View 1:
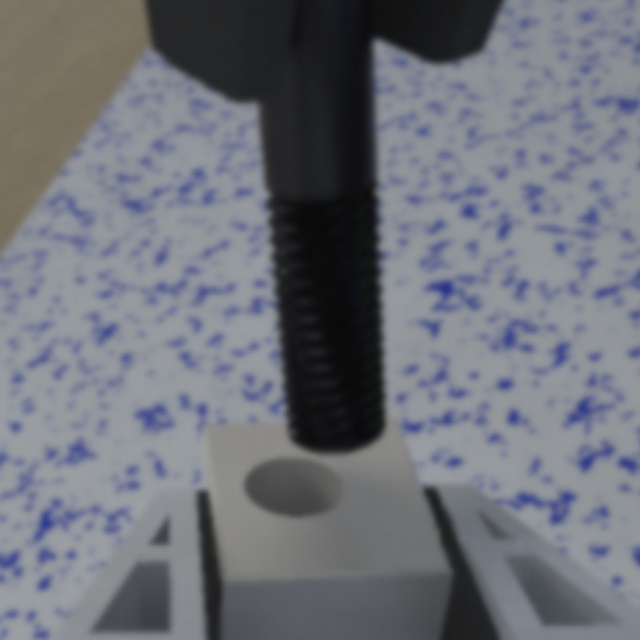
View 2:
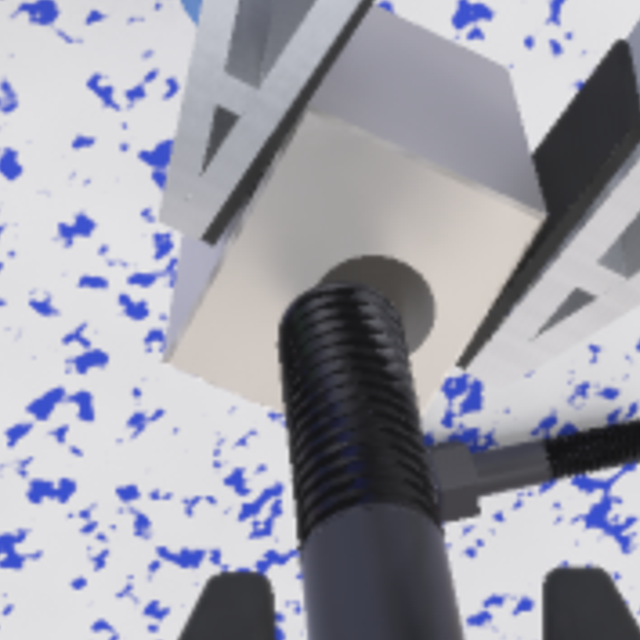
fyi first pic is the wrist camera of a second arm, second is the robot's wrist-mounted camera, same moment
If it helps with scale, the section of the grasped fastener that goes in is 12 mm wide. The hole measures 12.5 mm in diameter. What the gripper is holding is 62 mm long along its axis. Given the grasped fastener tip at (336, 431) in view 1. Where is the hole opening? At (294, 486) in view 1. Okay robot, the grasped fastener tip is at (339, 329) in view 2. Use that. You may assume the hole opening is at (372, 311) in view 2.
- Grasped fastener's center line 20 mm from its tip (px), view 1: (326, 269)
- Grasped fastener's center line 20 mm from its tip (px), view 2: (361, 475)
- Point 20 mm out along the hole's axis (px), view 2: (378, 423)
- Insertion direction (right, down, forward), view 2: [0.01, -0.35, 0.94]
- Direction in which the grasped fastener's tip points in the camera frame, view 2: [-0.07, -0.46, 0.88]
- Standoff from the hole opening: 8.7 mm
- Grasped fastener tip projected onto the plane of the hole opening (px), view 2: (338, 284)
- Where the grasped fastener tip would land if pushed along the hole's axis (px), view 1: (330, 490)
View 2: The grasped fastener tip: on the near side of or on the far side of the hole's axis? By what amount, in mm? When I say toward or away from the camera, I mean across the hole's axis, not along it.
3.1 mm to the near side
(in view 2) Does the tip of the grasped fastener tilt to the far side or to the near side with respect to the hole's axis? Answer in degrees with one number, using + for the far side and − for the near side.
-7.7
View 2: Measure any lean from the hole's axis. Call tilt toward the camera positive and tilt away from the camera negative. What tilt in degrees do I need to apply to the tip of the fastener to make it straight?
-7.7°
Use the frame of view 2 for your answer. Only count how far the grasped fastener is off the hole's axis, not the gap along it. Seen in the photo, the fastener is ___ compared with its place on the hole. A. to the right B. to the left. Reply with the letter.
B
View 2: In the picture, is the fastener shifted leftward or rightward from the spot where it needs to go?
It's shifted leftward.
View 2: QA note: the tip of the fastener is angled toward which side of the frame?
Left
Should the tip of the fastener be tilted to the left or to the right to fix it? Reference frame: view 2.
The tip should be tilted to the right.
